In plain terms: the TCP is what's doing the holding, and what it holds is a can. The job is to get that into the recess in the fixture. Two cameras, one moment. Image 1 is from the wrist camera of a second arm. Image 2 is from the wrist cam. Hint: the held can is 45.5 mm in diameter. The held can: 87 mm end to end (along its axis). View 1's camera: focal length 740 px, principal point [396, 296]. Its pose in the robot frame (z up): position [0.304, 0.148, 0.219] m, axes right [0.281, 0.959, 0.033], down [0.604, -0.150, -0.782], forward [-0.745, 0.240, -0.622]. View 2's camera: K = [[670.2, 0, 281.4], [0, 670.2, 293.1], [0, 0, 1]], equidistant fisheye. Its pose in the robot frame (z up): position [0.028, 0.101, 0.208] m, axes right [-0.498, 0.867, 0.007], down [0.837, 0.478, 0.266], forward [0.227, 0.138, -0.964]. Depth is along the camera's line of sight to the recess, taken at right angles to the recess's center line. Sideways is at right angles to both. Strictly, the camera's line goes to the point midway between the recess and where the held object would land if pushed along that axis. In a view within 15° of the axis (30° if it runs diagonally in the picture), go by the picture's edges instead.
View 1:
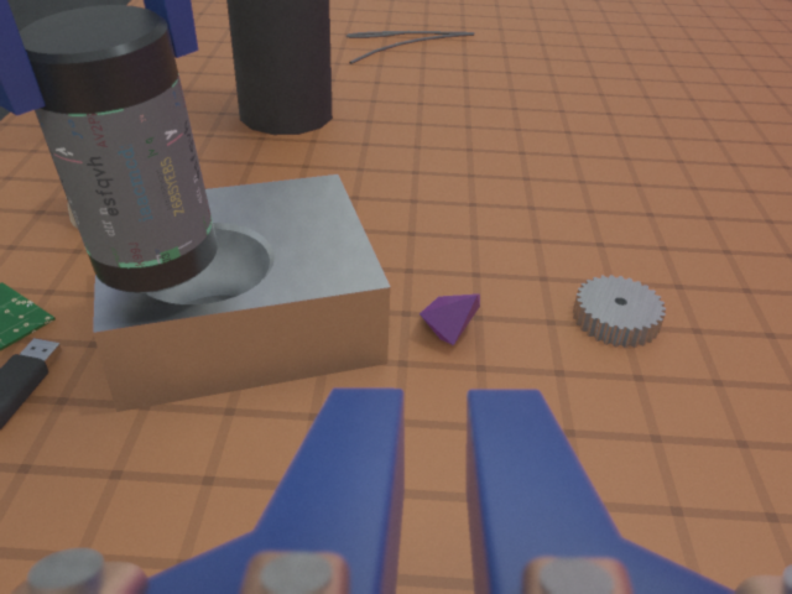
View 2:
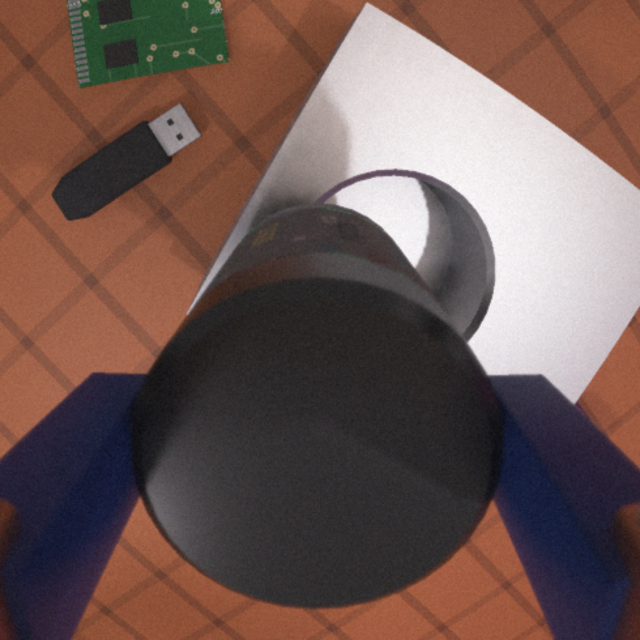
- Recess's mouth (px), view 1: [203, 260]
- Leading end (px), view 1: [157, 258]
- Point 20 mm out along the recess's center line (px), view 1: [197, 218]
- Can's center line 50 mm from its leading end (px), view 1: [122, 138]
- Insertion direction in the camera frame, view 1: [-0.03, 0.78, 0.62]
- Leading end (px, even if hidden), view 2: [317, 296]
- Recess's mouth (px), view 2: [392, 278]
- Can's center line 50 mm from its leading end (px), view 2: [317, 366]
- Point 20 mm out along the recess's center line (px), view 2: [406, 299]
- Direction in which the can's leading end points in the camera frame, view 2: [0.05, -0.23, 0.97]
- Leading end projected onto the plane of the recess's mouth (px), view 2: [315, 284]
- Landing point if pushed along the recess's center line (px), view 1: [162, 283]
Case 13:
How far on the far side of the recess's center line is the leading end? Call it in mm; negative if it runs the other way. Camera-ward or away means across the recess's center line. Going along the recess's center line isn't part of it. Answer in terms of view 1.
-10.8
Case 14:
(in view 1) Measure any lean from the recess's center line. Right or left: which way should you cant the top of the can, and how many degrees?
Right, 4 degrees
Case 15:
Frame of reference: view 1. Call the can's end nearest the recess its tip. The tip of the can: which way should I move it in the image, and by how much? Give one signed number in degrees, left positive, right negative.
4°
